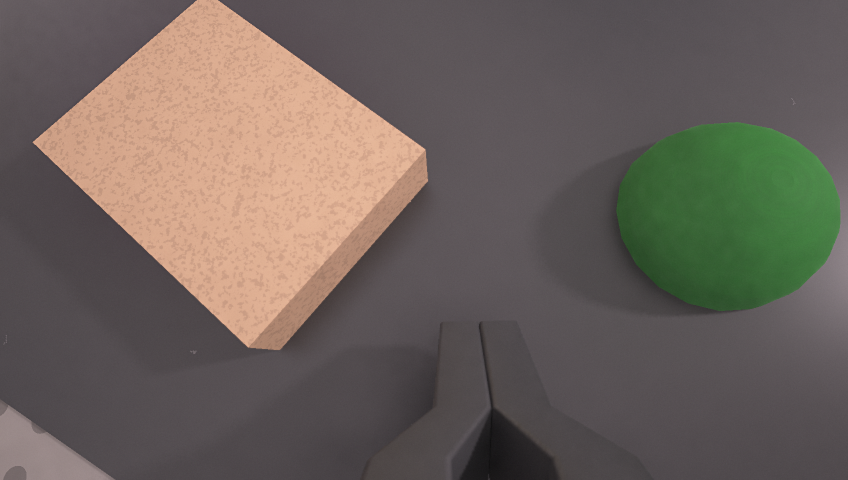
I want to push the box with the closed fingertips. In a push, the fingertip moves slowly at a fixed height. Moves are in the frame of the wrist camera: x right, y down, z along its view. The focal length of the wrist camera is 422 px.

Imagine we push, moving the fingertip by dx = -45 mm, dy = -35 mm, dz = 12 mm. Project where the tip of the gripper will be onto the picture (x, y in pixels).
[321, 228]

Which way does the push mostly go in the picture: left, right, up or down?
left

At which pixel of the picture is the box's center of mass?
[241, 162]

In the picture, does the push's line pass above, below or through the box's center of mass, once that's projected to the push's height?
Through it

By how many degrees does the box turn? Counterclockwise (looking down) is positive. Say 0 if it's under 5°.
0
